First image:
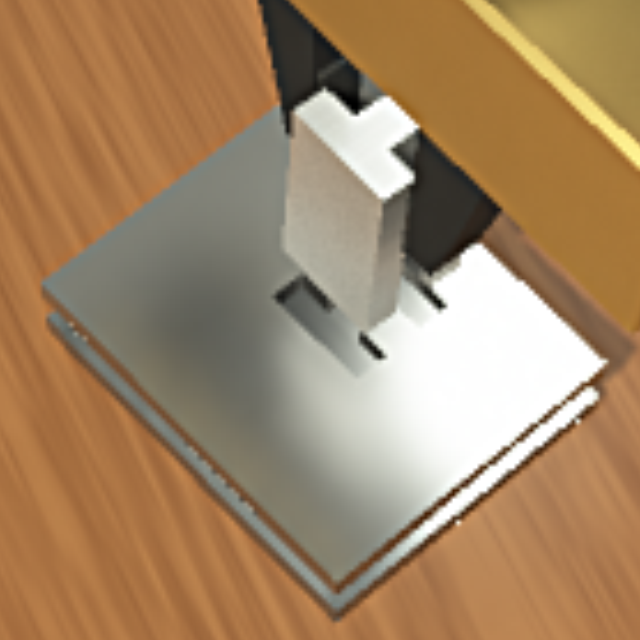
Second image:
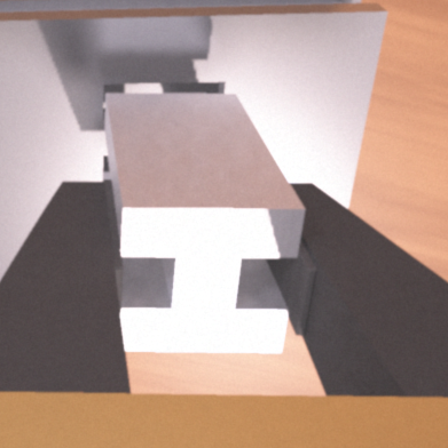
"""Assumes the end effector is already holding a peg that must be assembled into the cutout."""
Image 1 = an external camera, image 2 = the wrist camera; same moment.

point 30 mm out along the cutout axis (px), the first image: (364, 207)
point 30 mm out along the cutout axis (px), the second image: (185, 229)
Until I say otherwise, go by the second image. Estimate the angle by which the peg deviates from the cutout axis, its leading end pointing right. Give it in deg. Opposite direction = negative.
-1
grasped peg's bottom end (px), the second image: (166, 151)
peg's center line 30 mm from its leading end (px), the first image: (385, 153)
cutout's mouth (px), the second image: (161, 136)
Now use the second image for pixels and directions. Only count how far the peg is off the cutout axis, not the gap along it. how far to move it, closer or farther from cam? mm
farther, 3 mm
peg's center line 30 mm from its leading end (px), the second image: (194, 245)
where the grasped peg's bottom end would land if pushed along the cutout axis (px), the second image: (159, 124)
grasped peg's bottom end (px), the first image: (371, 258)
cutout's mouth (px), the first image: (360, 300)
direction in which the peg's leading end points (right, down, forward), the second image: [0.03, -0.43, 0.90]
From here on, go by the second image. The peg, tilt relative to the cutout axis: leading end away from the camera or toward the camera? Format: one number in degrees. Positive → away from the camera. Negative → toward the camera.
4
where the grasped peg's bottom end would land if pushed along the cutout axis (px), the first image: (369, 290)
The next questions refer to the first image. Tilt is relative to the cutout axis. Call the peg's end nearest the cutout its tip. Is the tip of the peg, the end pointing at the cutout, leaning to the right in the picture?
No
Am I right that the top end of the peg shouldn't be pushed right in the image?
Yes
